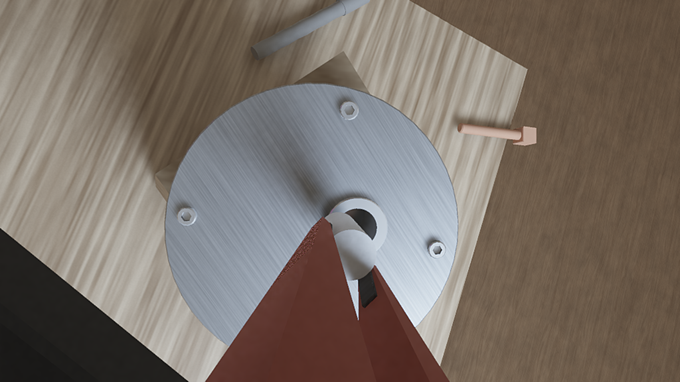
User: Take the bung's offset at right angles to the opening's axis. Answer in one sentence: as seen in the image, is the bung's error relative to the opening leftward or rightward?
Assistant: Its error is leftward.
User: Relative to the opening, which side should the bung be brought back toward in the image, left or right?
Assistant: Right
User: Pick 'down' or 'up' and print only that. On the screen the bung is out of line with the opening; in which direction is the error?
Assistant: up
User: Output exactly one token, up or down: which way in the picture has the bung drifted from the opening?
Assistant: up
